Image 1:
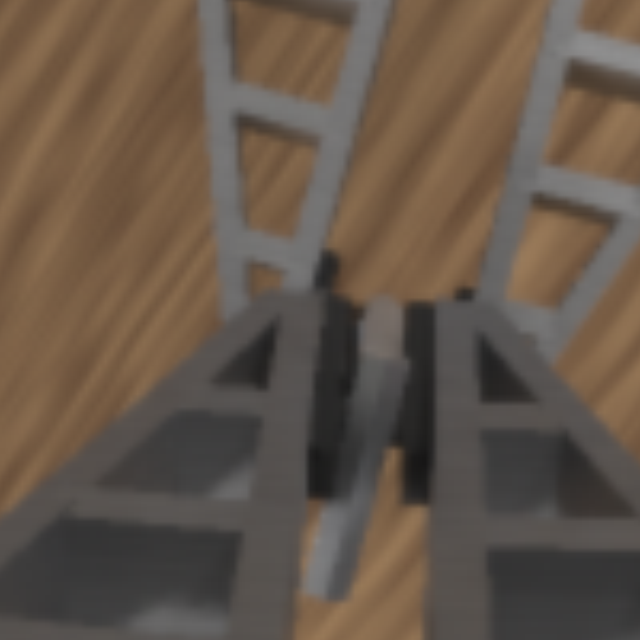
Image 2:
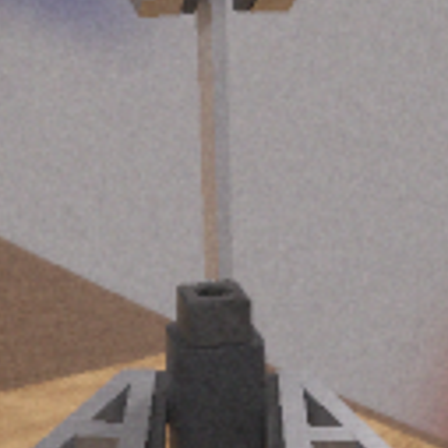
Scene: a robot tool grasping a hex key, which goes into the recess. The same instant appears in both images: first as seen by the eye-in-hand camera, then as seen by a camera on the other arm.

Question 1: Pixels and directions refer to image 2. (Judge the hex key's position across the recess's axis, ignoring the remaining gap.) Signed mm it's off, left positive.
-0.7 mm

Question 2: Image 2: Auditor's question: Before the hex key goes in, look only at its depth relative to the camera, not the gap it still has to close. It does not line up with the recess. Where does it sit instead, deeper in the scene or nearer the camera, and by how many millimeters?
Nearer the camera, 8.2 mm

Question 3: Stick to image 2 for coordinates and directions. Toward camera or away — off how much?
8.2 mm toward the camera.
